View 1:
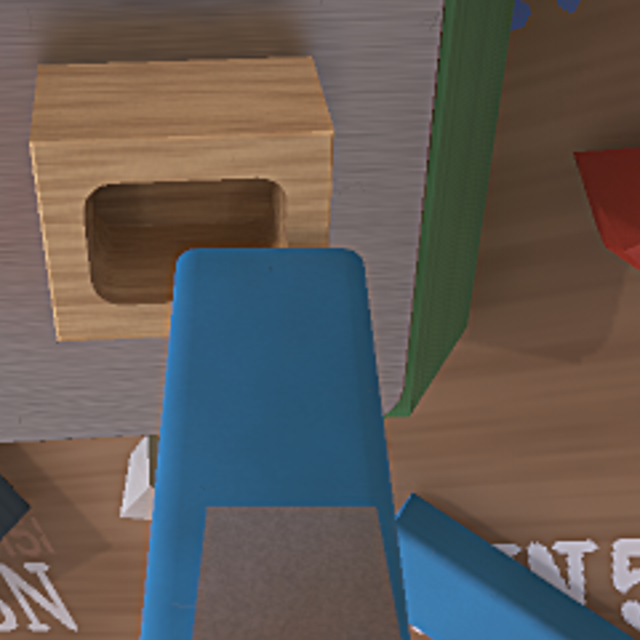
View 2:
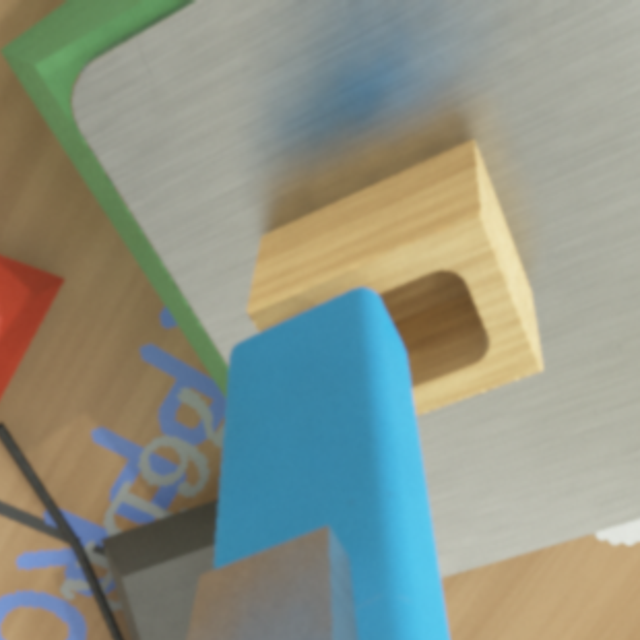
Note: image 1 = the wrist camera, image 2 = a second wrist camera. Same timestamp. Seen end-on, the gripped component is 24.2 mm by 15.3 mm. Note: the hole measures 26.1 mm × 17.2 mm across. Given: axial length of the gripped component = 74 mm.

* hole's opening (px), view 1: [188, 243]
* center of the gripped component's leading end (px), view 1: [270, 301]
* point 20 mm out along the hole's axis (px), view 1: [195, 328]
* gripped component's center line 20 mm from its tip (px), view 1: [271, 391]
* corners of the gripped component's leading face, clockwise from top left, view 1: [174, 248], [366, 248], [359, 351], [180, 351]
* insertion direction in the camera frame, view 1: [-0.09, -0.71, 0.70]
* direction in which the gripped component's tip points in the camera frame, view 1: [0.00, -0.71, 0.71]
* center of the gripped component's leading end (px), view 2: [318, 357]
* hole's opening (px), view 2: [396, 342]
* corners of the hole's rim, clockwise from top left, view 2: [295, 328], [457, 261], [497, 356], [343, 413]
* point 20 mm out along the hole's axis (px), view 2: [395, 421]
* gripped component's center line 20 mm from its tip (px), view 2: [320, 435]
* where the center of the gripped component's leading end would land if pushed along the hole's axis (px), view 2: [320, 337]
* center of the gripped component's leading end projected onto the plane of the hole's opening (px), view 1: [266, 279]
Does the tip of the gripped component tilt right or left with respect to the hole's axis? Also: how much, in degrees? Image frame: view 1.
4.9 degrees right
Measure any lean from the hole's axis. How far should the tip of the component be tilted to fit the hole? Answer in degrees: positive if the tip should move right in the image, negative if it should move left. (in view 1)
-4.9°
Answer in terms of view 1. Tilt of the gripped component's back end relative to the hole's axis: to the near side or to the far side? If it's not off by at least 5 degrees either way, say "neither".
neither
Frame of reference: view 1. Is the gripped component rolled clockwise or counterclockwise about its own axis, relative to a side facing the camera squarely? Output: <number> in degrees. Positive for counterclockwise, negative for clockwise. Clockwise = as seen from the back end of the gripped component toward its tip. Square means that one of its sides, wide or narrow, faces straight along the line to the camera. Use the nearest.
-1.1
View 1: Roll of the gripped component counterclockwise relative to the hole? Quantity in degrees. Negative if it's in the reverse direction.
0.0
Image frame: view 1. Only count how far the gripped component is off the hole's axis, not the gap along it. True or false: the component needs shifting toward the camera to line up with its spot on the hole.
True
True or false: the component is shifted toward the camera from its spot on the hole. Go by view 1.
False
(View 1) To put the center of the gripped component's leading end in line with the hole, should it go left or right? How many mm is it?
9.6 mm left
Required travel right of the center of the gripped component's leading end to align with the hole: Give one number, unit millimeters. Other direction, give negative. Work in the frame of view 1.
-9.6
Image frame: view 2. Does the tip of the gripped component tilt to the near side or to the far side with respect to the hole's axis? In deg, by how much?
2.1 degrees to the far side
